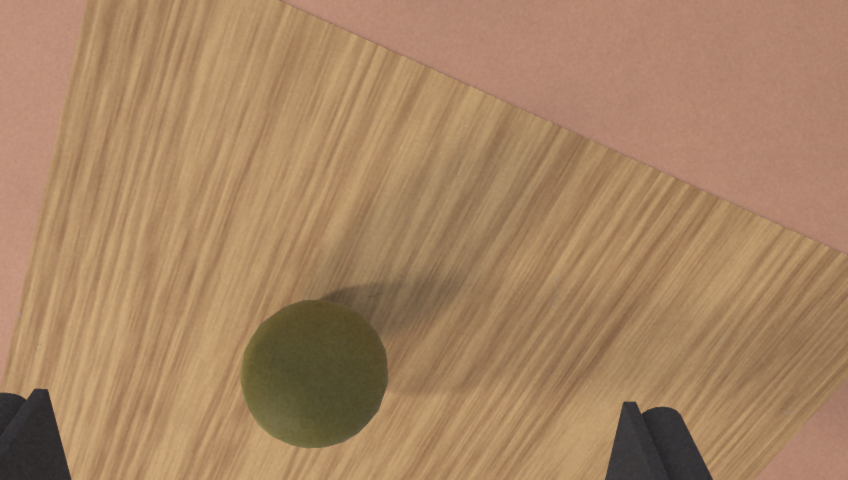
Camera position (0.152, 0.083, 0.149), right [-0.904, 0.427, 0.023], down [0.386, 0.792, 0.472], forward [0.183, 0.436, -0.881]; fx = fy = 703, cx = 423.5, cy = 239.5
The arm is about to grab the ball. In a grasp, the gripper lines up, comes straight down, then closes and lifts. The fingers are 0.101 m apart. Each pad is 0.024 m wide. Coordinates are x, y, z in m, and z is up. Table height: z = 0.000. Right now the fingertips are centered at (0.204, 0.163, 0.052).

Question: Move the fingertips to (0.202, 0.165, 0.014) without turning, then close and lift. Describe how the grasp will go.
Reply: It's held firmly, and lifts cleanly.
